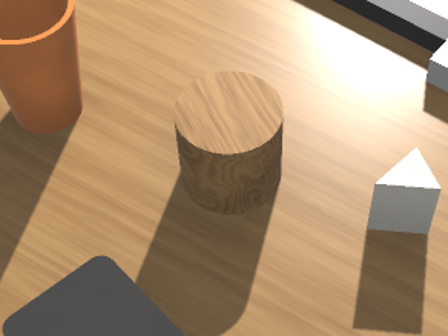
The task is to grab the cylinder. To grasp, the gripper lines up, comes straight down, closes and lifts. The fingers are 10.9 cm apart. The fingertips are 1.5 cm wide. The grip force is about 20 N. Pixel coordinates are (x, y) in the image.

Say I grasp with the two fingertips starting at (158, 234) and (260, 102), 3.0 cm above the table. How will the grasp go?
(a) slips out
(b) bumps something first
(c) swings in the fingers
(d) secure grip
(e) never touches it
d
